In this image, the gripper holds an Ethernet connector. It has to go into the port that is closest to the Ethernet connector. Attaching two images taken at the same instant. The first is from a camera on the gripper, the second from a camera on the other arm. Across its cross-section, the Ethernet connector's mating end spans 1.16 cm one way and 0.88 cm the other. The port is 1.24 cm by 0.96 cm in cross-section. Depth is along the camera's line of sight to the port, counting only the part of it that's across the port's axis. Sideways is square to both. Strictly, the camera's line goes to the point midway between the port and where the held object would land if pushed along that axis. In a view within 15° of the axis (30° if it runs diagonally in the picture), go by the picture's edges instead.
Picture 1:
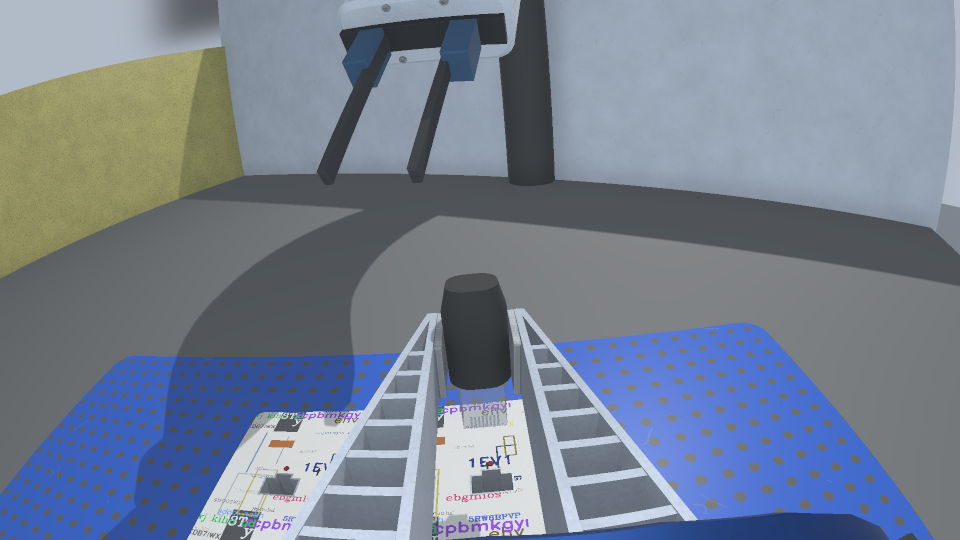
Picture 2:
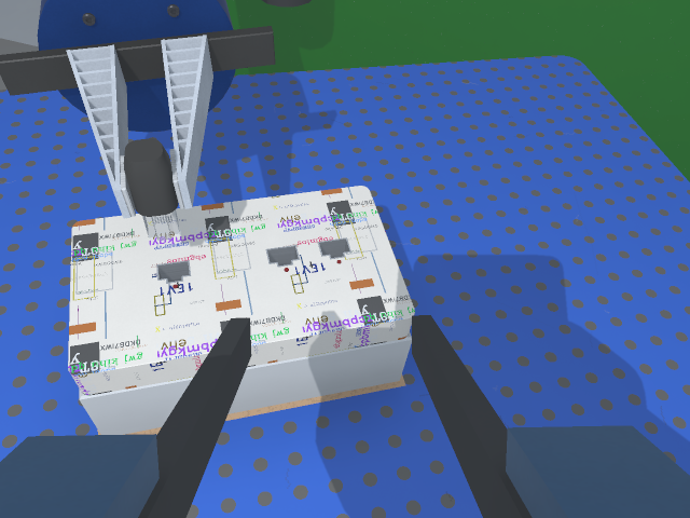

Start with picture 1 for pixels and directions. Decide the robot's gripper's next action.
It's lined up and straight, so slide it straight in.
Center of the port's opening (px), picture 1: x=492, y=483
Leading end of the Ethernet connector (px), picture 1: x=485, y=420
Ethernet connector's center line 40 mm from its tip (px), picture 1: x=471, y=282
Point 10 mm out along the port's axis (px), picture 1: x=489, y=460
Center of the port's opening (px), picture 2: x=173, y=270
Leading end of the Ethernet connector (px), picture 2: x=163, y=229
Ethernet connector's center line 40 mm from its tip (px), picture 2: x=143, y=150
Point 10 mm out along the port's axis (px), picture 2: x=170, y=255
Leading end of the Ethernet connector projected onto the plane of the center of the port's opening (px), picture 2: x=173, y=270
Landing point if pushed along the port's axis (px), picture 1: x=492, y=483
